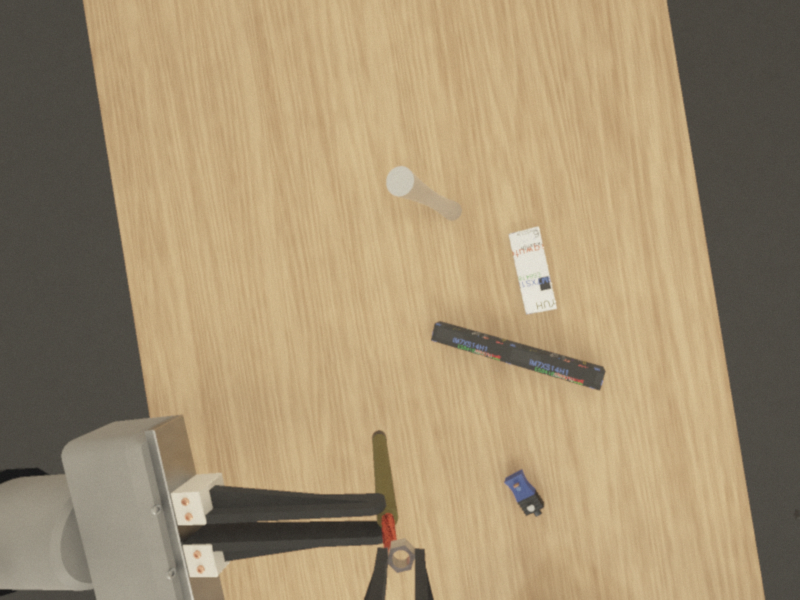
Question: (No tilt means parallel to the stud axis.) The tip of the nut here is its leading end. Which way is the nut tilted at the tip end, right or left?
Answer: Right
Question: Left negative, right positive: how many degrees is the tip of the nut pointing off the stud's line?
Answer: 7°
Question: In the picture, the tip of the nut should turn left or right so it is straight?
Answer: left
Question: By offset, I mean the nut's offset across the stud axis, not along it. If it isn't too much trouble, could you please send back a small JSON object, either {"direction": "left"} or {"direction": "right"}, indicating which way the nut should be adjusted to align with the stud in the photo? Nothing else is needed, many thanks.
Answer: {"direction": "left"}
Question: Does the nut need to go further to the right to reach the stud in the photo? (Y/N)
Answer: N
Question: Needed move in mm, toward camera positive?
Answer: -4.6 mm
